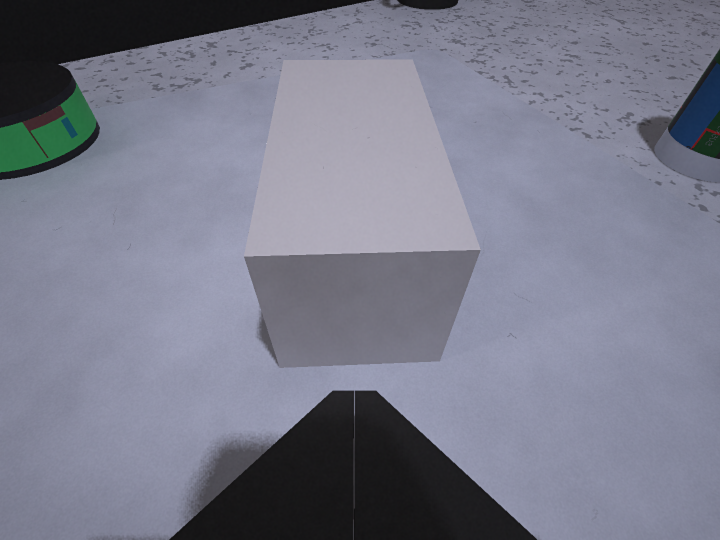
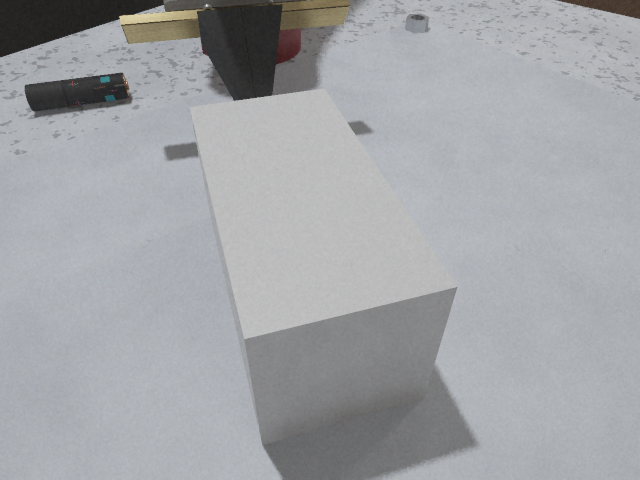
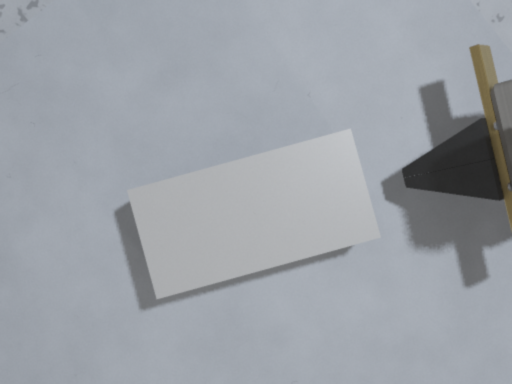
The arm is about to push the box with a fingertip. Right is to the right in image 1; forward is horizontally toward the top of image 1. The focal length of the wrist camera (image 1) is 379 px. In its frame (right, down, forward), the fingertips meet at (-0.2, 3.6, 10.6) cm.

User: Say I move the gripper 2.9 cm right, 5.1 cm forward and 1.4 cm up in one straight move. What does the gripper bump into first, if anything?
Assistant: The box

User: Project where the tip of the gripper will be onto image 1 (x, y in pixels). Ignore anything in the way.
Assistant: (439, 238)

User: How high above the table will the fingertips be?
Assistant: 4.9 cm
